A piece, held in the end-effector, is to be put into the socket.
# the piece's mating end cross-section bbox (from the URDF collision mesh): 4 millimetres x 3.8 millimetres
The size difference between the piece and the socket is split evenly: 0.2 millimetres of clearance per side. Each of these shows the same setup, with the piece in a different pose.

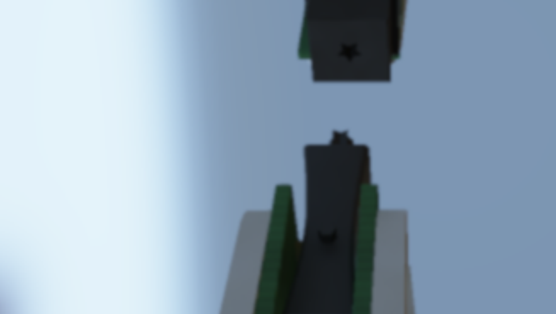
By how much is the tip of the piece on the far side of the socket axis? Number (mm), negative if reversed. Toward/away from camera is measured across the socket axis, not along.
0.0

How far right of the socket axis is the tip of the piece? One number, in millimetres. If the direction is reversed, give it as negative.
0.0

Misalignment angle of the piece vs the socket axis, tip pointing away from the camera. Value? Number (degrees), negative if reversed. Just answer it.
0

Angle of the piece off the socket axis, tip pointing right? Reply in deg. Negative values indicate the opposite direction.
0

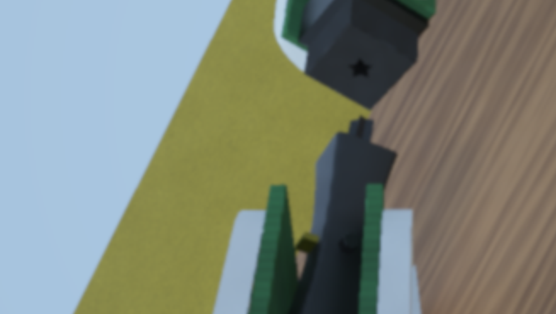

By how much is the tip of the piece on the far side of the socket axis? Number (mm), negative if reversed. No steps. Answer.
-4.2

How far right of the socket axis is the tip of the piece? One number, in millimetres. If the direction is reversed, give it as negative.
1.2

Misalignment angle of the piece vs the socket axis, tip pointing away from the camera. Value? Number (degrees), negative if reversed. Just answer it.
-10

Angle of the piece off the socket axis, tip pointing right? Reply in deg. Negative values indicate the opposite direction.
5

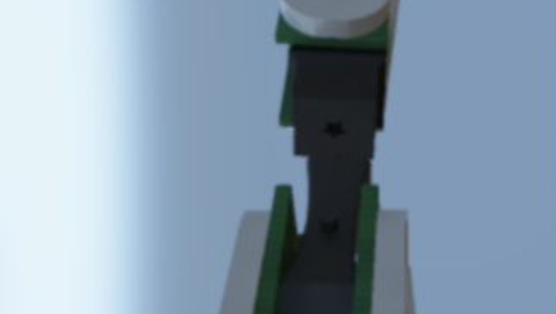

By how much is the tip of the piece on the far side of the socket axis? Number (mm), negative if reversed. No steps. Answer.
-3.0

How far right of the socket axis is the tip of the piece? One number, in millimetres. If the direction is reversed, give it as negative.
2.0

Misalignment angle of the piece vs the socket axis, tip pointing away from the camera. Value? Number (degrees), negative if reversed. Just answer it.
14

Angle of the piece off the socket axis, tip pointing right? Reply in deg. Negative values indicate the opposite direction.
2

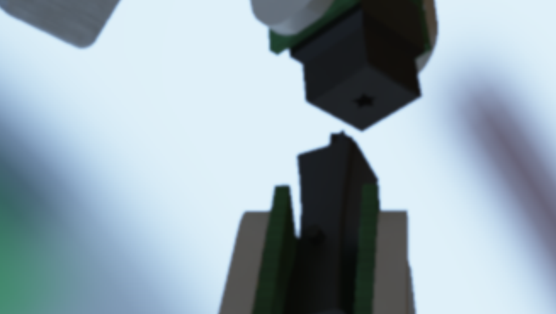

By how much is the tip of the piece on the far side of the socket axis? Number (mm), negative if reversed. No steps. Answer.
-5.8

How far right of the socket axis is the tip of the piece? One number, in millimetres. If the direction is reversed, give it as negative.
-4.7

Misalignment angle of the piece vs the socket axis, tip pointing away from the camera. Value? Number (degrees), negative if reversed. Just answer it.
15

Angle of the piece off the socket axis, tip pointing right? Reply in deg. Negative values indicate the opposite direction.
8

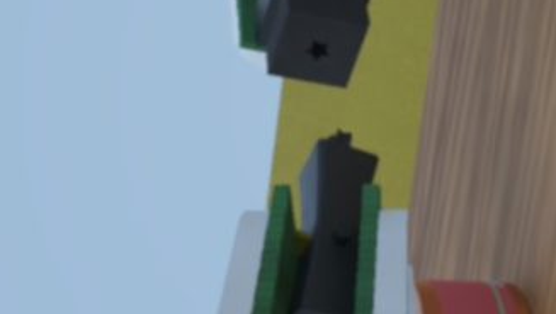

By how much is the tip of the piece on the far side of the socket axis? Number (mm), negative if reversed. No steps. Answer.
4.8

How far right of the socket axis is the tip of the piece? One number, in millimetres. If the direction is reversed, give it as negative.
2.1

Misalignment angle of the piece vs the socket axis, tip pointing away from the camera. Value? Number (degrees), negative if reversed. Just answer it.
0

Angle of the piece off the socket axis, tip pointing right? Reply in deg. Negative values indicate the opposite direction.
9

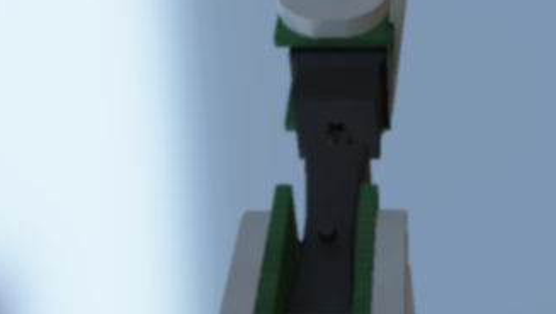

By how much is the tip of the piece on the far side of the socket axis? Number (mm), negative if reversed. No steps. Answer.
-6.5

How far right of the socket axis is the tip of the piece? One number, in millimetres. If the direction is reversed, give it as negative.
0.8

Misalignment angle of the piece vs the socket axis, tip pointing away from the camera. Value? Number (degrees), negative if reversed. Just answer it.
0

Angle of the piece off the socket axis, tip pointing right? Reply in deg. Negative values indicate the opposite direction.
0

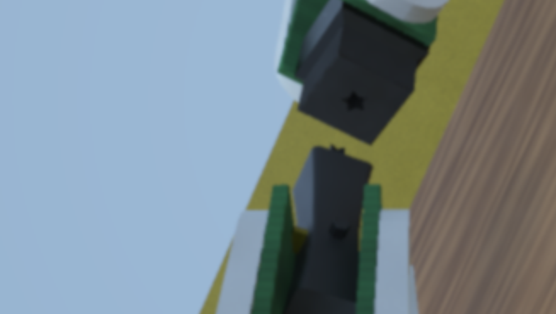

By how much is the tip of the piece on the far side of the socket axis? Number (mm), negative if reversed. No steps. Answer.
5.5

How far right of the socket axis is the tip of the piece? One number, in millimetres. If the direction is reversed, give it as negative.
-1.9

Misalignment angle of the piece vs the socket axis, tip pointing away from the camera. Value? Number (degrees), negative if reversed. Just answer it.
8

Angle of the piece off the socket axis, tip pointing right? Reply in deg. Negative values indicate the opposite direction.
-3

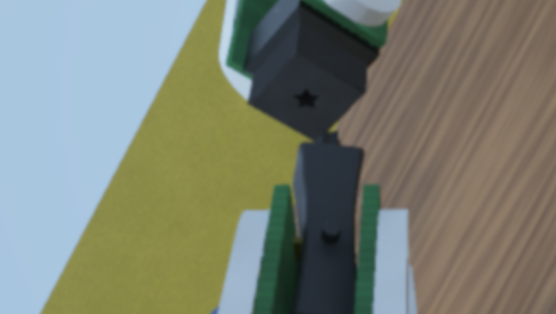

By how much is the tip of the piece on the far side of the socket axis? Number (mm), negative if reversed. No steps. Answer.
-0.8

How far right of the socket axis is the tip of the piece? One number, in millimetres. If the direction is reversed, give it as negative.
4.4

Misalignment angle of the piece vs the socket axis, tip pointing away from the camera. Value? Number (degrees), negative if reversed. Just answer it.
-1

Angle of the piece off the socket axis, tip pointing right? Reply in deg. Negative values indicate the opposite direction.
-2
